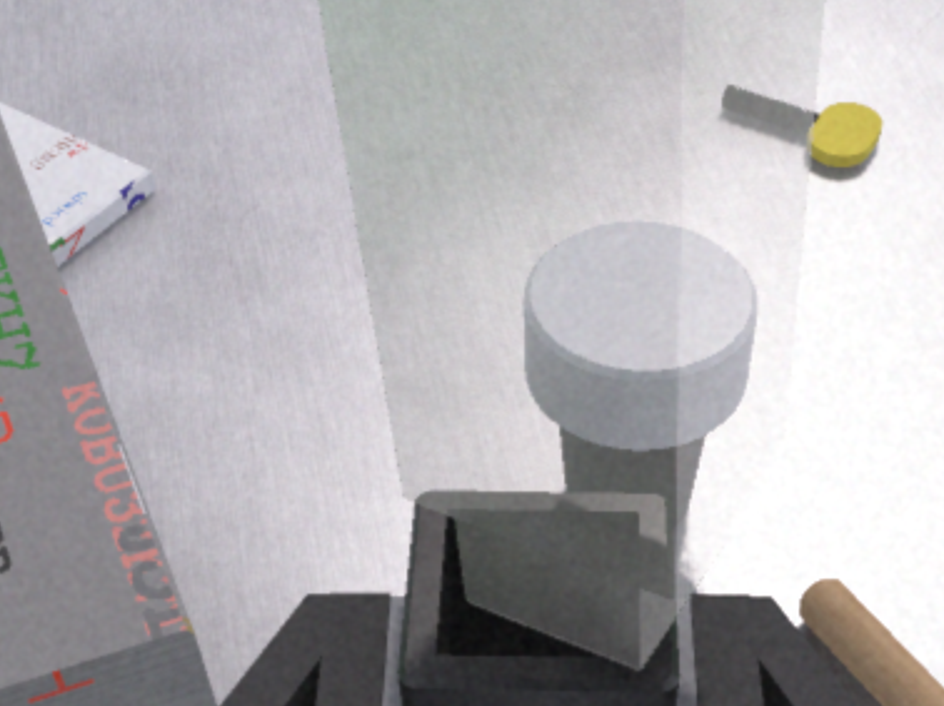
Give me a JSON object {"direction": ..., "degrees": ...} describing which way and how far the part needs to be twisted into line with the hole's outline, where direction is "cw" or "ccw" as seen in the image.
{"direction": "ccw", "degrees": 29}
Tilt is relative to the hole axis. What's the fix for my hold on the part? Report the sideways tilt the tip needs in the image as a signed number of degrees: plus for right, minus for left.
-3°
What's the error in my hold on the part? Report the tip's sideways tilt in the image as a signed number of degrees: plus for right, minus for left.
3°
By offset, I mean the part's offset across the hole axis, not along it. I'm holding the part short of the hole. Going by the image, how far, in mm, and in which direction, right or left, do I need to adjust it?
3.1 mm, left
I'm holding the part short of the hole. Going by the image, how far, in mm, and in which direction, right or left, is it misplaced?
3.1 mm, right
